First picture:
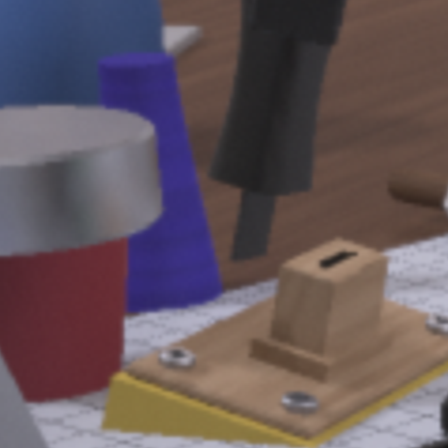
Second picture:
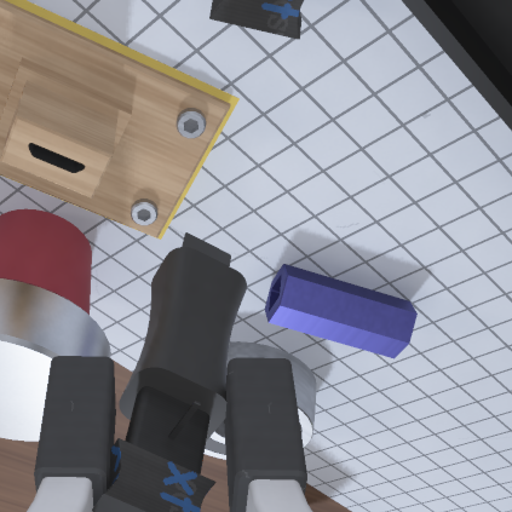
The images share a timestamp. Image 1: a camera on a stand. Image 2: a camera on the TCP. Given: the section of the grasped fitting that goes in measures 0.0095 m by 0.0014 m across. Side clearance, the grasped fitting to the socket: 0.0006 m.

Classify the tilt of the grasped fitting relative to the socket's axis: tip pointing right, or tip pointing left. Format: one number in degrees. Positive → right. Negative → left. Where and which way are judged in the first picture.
-2

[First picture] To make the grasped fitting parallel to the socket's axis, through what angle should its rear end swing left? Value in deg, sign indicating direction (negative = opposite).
2

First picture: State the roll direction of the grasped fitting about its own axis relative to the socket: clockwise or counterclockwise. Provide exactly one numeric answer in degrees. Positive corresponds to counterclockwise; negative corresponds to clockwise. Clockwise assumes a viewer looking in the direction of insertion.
-1

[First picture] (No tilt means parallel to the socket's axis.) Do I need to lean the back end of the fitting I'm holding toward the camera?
Yes.

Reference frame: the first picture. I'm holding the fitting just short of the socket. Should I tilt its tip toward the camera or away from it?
Away from the camera.

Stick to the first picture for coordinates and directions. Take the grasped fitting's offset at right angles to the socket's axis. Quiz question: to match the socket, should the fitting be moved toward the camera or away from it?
Away from it

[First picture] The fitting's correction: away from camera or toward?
Away from the camera.

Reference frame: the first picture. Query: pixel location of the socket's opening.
(336, 259)

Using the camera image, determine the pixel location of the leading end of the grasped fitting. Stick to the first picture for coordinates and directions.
(246, 258)

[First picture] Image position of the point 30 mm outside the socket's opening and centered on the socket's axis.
(363, 82)

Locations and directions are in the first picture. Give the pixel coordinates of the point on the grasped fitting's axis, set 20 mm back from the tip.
(269, 130)

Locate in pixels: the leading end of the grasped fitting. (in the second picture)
(207, 245)

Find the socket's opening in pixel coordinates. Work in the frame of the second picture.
(55, 159)

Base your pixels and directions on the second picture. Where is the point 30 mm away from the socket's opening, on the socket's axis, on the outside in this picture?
(33, 262)

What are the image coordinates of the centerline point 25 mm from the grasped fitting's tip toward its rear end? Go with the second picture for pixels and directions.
(188, 333)

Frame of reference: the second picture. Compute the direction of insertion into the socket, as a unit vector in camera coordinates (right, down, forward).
[0.05, -0.74, 0.67]

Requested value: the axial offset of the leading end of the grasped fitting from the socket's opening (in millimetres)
8.0

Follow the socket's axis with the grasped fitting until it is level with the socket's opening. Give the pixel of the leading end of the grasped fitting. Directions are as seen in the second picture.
(207, 220)

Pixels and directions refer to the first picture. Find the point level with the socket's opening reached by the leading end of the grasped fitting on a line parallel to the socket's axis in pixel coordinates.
(239, 306)
